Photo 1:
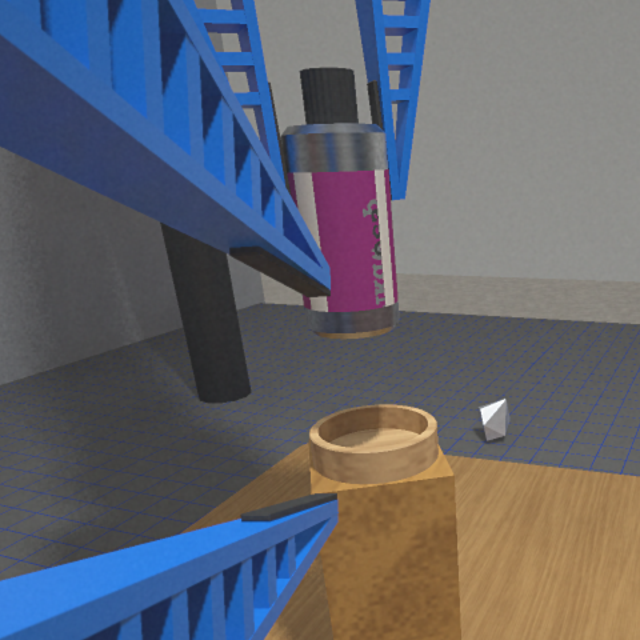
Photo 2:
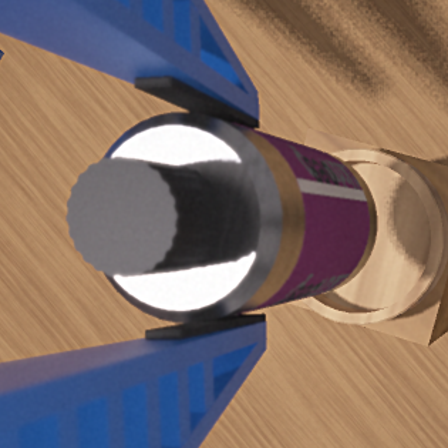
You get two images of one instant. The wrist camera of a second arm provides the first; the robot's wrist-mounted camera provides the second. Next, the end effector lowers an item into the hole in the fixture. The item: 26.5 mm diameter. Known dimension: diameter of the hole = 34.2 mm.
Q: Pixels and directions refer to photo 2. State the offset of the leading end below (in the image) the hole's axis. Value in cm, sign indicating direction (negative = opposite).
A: -0.3

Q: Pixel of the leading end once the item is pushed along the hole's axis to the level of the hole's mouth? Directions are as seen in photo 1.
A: [364, 427]

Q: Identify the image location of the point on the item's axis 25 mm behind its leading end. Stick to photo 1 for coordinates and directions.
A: [344, 238]

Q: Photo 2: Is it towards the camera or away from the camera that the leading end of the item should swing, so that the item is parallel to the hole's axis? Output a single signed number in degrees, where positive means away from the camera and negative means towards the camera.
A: 0

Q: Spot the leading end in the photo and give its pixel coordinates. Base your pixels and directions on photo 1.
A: [354, 329]

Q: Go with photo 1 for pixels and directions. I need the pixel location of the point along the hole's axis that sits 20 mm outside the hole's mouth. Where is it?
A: [367, 363]

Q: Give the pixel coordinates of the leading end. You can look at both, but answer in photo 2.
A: [311, 223]

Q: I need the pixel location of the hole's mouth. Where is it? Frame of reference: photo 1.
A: [373, 426]

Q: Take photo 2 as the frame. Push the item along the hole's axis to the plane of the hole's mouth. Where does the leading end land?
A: [356, 224]

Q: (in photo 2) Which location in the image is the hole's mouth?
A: [356, 237]

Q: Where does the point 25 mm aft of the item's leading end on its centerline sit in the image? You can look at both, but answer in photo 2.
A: [259, 221]

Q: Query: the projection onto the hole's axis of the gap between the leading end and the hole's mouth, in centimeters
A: 3.1

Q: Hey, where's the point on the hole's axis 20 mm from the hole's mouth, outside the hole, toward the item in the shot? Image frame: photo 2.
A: [329, 238]

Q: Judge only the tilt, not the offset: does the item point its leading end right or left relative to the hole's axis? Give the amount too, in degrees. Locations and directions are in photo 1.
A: 0°
